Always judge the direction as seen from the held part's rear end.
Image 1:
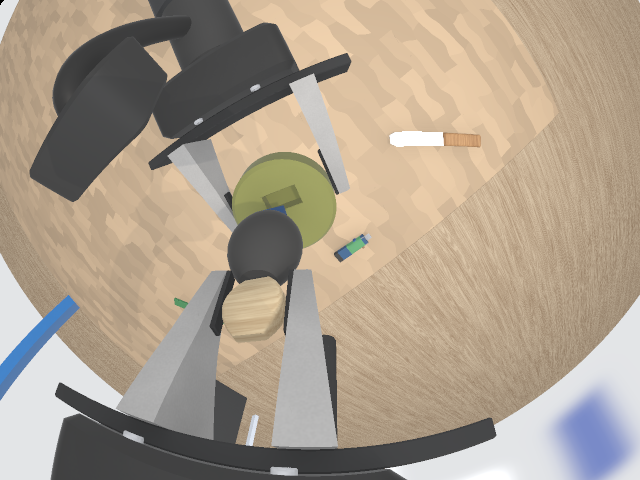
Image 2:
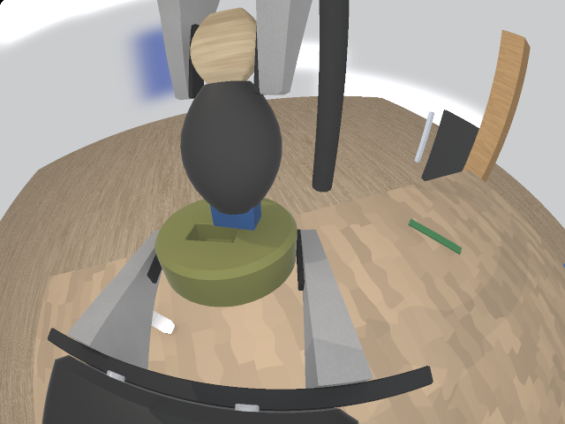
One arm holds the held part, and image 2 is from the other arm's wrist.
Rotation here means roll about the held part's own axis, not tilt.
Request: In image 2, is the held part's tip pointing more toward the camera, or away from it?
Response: away
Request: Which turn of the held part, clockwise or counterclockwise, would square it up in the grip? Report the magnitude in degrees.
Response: 10.7° clockwise
